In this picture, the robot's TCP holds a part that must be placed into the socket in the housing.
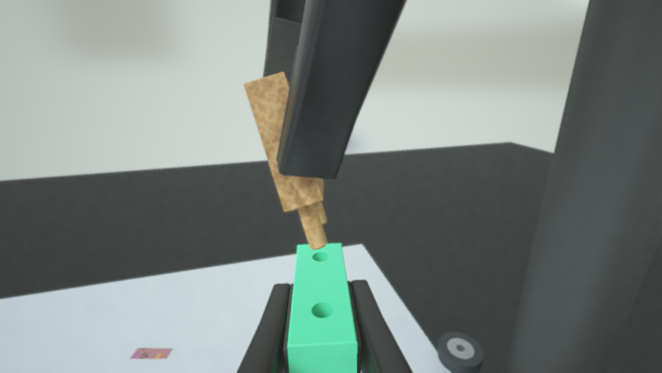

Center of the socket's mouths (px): (321, 279)
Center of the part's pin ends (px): (320, 233)
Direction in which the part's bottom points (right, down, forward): [0.28, 0.95, 0.11]
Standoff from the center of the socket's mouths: 14.0 mm
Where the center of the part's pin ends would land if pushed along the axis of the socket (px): (321, 269)
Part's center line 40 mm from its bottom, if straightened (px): (316, 115)
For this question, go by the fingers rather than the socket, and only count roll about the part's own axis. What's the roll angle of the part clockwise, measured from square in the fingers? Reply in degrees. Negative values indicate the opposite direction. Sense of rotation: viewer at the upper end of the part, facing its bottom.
6
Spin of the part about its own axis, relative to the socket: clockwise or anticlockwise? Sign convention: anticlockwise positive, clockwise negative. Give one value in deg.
0
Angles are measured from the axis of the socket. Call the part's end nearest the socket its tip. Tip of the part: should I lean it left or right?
Left.
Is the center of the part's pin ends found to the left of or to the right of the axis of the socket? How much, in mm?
0.0 mm
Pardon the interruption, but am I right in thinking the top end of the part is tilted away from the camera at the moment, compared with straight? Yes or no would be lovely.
Yes
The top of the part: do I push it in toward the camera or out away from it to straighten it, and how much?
In toward the camera, 13 degrees
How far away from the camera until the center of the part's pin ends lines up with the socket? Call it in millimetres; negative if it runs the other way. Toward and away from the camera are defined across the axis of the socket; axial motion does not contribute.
-6.4
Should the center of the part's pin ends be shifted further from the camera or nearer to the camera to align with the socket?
Nearer
